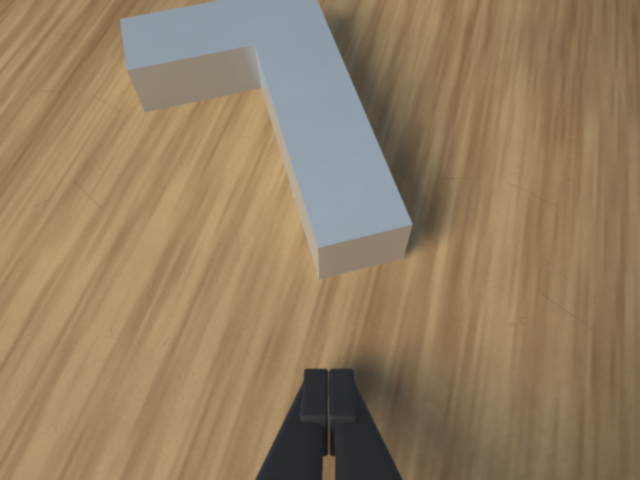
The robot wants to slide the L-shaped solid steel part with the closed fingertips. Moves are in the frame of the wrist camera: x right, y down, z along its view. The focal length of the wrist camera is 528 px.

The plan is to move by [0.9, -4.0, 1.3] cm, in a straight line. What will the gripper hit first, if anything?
The L-shaped solid steel part
